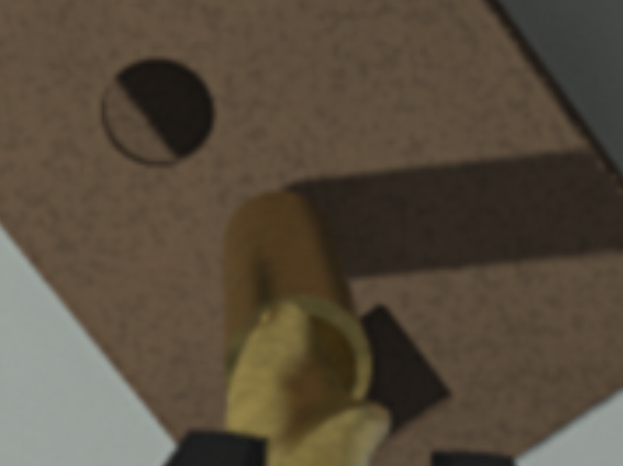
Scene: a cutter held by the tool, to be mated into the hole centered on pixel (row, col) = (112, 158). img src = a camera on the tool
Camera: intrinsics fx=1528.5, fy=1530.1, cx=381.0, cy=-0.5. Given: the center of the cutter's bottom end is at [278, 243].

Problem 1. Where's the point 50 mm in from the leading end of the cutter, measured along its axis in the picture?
[306, 421]

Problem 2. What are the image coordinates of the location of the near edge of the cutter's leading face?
[290, 201]

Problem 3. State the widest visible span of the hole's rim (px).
114 px

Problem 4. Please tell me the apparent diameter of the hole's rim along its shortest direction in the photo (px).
108 px

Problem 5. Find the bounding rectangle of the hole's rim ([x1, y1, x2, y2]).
[101, 57, 214, 167]

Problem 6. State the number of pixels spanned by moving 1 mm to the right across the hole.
9.8

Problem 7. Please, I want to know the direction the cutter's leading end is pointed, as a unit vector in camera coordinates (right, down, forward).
[-0.11, -0.09, 0.99]

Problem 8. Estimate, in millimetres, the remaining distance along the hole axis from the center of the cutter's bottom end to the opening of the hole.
3.2 mm

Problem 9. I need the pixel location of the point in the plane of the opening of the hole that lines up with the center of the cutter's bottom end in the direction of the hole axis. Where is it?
[279, 232]

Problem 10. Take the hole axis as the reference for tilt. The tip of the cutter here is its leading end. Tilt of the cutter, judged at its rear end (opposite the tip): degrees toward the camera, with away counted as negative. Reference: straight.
8°

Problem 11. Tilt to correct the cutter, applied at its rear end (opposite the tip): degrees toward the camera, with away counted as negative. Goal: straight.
-8°

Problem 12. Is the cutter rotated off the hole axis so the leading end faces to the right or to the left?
left

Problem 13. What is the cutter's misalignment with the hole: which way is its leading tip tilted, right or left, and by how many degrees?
Left, 4 degrees

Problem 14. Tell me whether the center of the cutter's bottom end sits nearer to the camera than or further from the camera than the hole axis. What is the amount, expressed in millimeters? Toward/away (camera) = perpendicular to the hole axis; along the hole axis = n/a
further, 8.6 mm

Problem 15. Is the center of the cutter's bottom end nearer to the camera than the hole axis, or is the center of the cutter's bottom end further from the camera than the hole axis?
further
